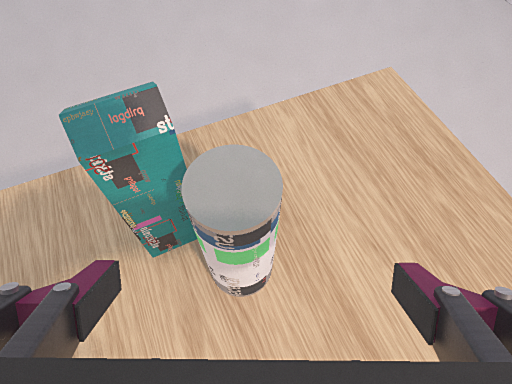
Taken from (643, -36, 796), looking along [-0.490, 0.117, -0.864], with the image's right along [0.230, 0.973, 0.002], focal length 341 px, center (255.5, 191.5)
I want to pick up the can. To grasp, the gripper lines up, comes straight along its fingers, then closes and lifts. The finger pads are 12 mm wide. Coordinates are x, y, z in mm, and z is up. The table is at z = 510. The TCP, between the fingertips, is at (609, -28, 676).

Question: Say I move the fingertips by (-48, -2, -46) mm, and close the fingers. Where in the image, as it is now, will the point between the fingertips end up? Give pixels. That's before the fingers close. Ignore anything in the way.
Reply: (232, 216)

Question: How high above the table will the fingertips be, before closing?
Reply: 120 mm

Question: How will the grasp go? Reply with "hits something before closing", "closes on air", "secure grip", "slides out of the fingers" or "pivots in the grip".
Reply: secure grip

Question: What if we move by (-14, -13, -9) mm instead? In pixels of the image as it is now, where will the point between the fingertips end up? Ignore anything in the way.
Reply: (215, 256)

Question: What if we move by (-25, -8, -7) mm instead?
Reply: (222, 227)

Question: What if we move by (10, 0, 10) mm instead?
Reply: (263, 297)

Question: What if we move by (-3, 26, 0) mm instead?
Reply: (324, 253)

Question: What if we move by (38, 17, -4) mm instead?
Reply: (336, 382)

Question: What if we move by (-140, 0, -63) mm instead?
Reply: (211, 113)

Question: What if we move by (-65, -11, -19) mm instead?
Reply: (203, 166)
